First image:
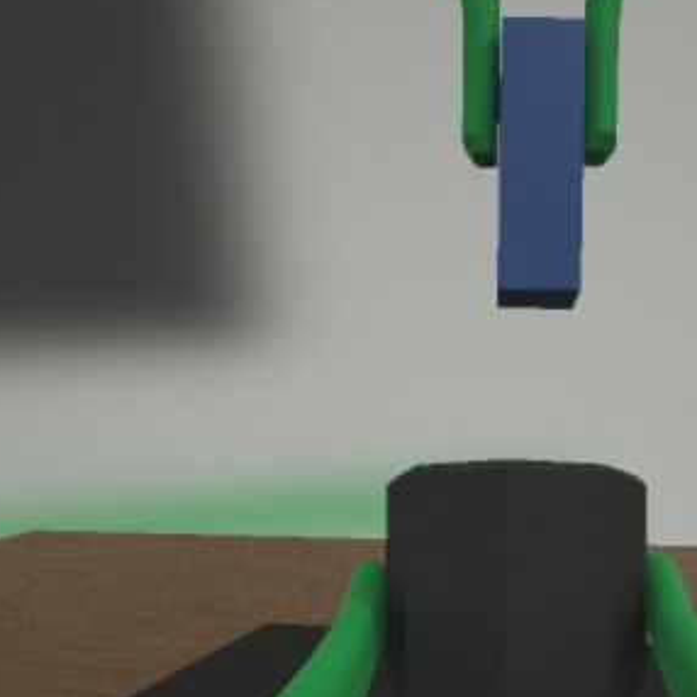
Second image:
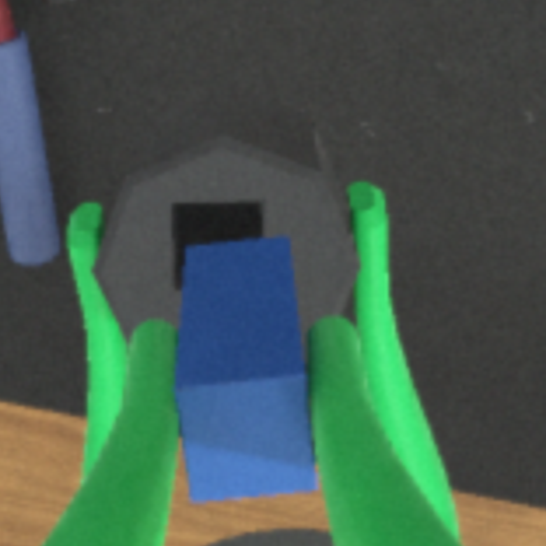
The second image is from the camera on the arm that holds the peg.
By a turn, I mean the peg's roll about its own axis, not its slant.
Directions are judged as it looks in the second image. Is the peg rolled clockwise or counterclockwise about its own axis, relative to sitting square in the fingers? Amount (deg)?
5° counterclockwise
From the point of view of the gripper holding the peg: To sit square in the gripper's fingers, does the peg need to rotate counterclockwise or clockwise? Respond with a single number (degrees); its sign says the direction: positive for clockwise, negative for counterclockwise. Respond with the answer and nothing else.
5
